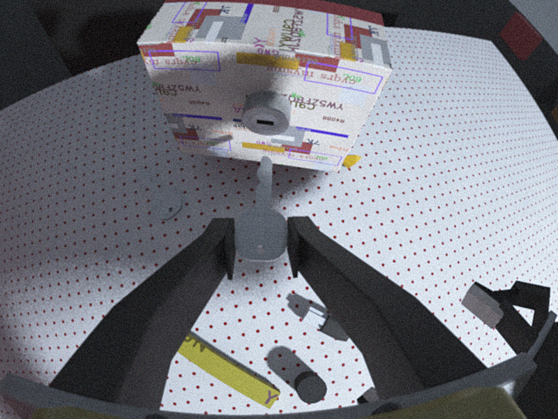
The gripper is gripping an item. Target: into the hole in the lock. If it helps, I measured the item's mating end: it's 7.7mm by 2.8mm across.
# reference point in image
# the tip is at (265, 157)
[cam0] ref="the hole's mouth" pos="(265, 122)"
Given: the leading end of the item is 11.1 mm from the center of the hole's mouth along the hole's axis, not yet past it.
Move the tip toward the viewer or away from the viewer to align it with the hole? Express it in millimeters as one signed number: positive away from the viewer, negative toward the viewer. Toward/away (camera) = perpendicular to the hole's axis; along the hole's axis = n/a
-15.2
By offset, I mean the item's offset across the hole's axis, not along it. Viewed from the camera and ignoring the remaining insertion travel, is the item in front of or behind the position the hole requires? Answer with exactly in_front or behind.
behind
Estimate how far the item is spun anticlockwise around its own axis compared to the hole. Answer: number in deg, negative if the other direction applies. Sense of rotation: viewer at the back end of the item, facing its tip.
0
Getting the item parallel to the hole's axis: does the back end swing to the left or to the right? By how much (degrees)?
5 degrees left
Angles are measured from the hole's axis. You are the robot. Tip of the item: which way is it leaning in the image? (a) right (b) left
b
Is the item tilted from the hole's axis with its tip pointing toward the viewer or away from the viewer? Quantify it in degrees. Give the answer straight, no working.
1 degree toward
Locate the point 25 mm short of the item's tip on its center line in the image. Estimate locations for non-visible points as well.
(262, 202)
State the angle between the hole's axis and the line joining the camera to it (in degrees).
53
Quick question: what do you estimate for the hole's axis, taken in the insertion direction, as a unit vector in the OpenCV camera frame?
[0.12, -0.93, 0.34]
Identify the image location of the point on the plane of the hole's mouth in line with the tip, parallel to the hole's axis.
(268, 139)
